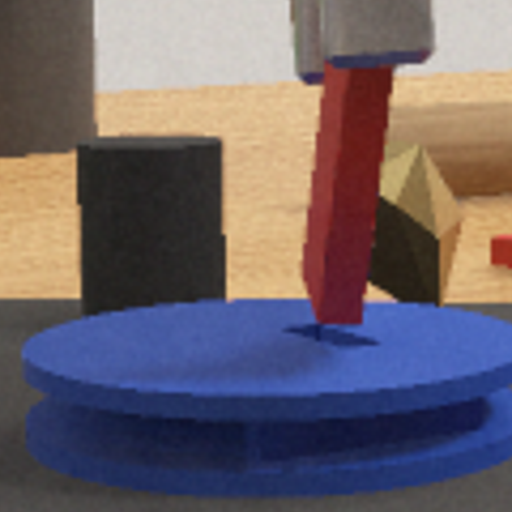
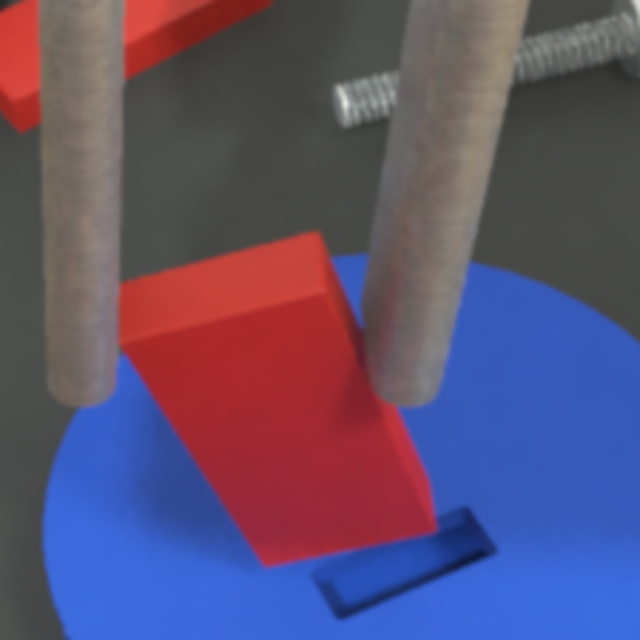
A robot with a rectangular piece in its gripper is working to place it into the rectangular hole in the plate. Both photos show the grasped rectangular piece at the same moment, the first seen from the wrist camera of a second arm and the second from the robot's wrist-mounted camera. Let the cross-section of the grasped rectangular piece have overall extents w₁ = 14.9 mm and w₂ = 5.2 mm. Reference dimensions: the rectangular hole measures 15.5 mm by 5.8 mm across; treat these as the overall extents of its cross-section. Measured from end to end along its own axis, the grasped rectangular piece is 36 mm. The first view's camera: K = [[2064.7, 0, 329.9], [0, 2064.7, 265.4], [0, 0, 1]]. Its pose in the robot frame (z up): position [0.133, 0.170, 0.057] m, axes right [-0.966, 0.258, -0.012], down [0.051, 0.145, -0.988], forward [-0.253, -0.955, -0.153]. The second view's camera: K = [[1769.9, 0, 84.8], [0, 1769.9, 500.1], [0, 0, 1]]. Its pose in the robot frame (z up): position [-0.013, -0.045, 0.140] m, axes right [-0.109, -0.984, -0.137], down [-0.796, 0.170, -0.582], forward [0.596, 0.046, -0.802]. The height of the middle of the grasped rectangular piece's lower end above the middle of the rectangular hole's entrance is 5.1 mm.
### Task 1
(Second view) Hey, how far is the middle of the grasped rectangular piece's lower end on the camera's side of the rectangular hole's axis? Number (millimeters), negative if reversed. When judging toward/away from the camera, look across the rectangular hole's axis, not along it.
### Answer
-0.4
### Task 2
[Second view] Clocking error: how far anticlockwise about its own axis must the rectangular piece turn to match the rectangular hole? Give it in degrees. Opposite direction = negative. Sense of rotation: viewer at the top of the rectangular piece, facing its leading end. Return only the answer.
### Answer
+22
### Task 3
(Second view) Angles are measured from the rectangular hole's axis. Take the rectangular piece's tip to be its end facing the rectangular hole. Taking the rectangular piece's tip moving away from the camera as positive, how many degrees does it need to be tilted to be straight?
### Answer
-6°
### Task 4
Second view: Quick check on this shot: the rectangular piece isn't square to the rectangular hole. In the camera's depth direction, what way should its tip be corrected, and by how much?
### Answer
Toward the camera, 6°
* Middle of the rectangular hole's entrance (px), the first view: [331, 335]
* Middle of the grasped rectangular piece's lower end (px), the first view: [330, 300]
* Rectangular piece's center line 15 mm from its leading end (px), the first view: [344, 180]
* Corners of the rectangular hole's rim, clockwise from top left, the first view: [278, 328], [319, 323], [386, 343], [344, 348]
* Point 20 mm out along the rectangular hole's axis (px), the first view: [329, 169]
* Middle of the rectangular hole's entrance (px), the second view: [403, 562]
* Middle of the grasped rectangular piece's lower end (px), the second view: [346, 525]
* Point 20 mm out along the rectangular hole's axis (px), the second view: [405, 418]
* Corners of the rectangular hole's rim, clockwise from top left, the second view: [307, 571], [466, 504], [500, 552], [338, 622]
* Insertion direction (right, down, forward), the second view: [0.14, 0.58, 0.80]
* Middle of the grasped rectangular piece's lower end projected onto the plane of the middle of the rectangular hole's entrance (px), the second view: [347, 558]
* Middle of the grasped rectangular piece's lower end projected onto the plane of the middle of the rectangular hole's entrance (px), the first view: [330, 343]
